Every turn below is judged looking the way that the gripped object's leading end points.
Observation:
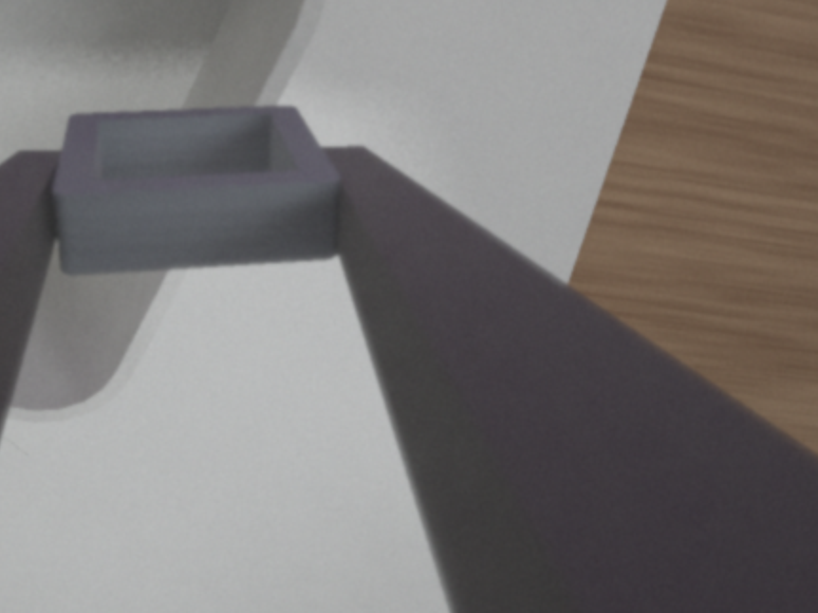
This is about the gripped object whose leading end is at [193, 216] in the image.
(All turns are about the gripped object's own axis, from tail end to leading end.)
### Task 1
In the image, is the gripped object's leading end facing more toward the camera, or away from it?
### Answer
away
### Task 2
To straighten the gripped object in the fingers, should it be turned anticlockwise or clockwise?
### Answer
clockwise
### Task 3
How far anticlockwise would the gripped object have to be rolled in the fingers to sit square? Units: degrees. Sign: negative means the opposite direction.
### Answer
-3
